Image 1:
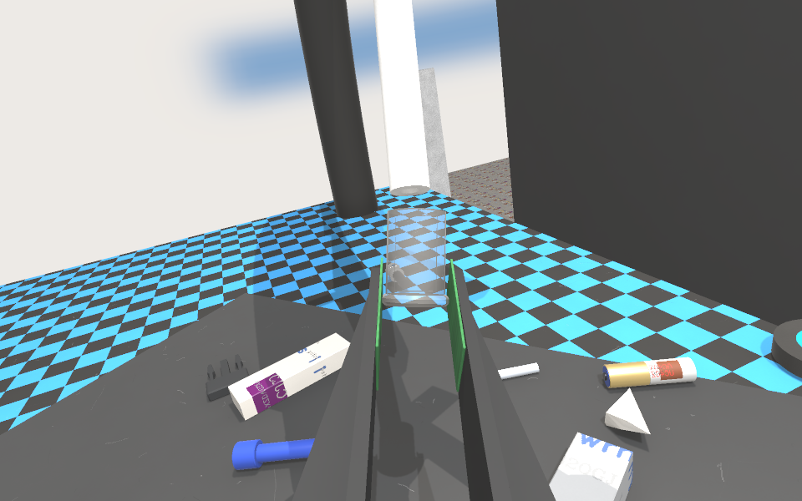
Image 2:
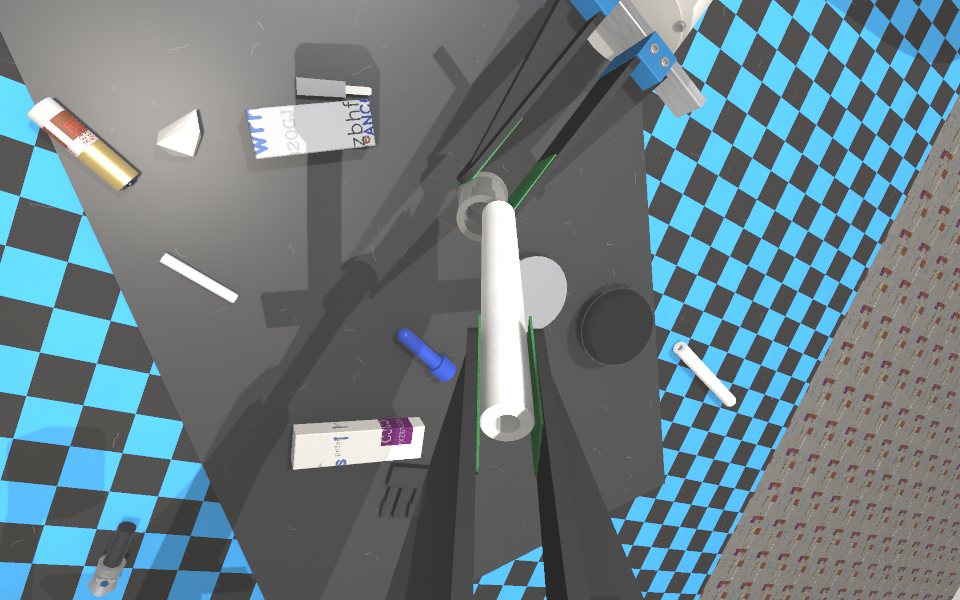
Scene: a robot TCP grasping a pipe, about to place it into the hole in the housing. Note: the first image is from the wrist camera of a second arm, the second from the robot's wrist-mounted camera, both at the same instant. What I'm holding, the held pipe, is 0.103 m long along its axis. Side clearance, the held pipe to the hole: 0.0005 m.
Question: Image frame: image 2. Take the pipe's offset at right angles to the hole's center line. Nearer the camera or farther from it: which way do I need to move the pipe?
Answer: Farther from it.
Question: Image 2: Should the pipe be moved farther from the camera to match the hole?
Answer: Yes
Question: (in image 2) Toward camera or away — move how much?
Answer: 3 mm away from the camera.
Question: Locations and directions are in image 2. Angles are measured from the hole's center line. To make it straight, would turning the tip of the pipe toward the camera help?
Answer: No
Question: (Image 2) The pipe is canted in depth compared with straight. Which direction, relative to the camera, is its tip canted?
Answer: Toward the camera
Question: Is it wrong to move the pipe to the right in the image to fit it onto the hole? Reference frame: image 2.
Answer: Yes
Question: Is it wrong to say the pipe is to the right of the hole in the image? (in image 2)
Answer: No
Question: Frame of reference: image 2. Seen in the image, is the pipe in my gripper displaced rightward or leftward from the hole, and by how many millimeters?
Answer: Rightward, 7 mm
